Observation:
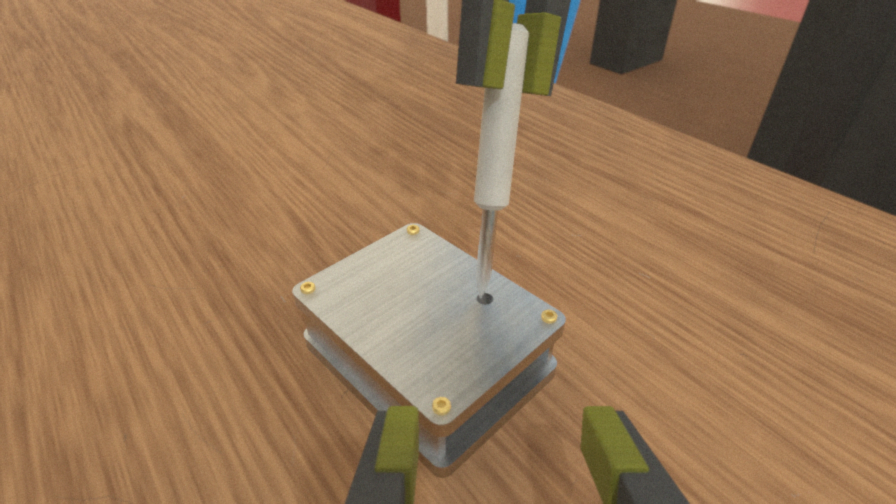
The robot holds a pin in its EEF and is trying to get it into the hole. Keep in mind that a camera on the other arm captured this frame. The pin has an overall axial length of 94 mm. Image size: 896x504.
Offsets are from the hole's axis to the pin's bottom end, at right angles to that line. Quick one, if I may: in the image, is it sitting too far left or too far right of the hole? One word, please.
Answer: left
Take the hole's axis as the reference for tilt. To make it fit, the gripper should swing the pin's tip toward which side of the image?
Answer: Right
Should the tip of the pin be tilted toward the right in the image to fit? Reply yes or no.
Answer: yes
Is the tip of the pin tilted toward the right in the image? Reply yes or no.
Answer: no
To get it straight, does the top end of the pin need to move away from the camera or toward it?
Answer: Toward
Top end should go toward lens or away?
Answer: toward
